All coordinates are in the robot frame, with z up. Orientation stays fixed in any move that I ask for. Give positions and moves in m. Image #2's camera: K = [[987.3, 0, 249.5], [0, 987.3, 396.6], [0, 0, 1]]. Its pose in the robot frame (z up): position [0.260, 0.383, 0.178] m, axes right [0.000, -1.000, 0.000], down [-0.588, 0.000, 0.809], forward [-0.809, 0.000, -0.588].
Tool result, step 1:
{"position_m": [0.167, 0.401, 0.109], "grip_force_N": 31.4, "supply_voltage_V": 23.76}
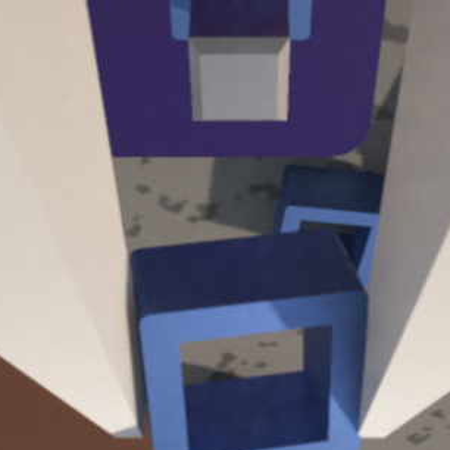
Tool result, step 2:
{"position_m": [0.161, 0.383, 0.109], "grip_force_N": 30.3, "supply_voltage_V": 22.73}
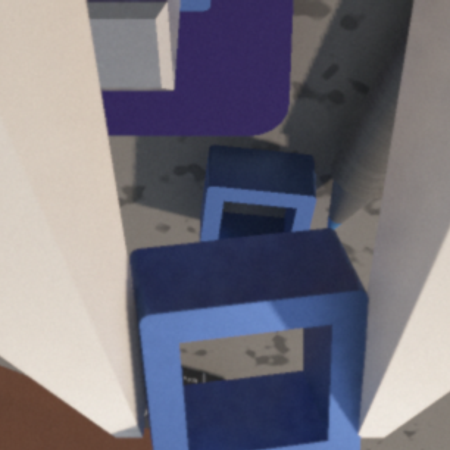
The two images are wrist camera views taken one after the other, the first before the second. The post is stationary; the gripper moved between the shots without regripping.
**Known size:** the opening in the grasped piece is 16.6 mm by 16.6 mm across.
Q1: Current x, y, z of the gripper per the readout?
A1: [0.161, 0.383, 0.109]
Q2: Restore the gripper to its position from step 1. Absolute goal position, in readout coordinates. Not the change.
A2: [0.167, 0.401, 0.109]
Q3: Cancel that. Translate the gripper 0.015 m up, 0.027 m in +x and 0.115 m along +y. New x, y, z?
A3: [0.188, 0.498, 0.124]
